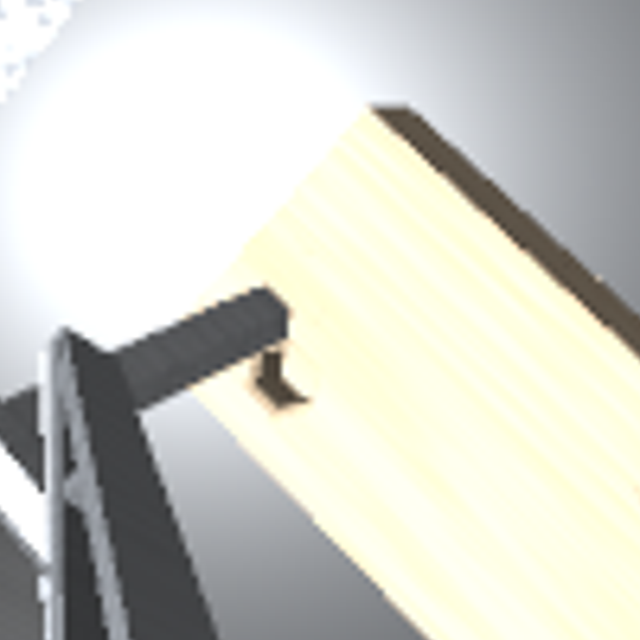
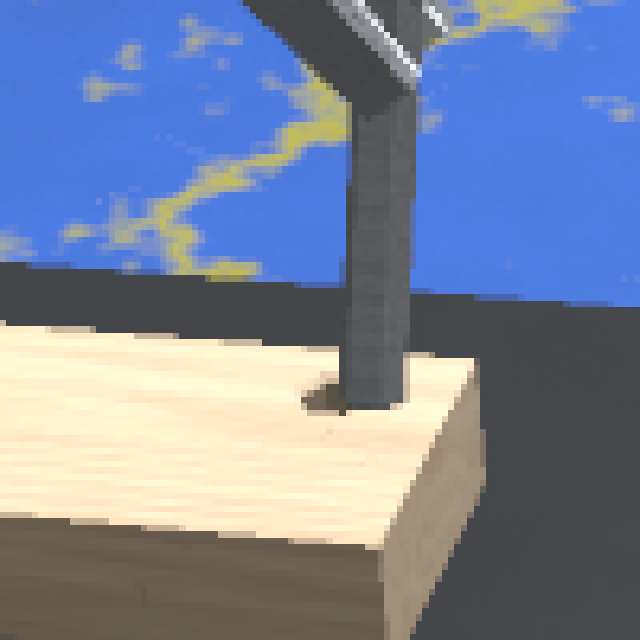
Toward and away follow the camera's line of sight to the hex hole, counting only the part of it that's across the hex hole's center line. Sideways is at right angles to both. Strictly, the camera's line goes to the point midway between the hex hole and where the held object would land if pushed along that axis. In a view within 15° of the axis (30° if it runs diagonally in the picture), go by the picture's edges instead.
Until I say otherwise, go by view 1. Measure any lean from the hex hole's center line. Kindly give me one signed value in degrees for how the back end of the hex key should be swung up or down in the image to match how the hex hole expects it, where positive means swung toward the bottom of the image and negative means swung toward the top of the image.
-2.7°

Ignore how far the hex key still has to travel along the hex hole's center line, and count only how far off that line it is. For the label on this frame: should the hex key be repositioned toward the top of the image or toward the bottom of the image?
Bottom

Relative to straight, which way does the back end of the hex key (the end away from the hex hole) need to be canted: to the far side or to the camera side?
Camera side

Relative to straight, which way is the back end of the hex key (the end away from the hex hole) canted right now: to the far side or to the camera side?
Far side

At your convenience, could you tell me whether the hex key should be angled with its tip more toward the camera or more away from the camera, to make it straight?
Away
